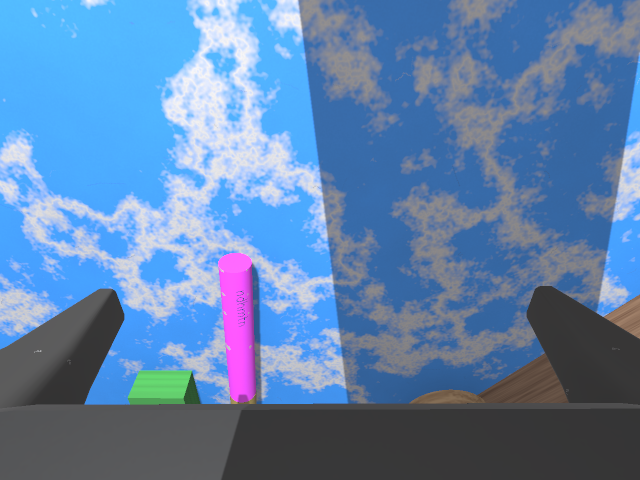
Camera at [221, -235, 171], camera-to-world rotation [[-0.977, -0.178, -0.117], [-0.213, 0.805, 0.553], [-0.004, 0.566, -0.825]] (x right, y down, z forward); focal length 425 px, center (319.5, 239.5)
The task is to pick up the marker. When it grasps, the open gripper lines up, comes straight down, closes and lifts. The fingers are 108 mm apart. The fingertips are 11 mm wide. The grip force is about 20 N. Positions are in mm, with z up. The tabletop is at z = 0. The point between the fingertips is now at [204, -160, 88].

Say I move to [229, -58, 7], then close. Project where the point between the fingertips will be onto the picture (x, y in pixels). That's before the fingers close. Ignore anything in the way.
[238, 327]

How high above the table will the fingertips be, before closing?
7 mm

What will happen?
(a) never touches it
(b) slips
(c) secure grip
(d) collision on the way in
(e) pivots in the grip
c

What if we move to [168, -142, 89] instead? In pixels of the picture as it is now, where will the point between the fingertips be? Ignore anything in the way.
[429, 367]
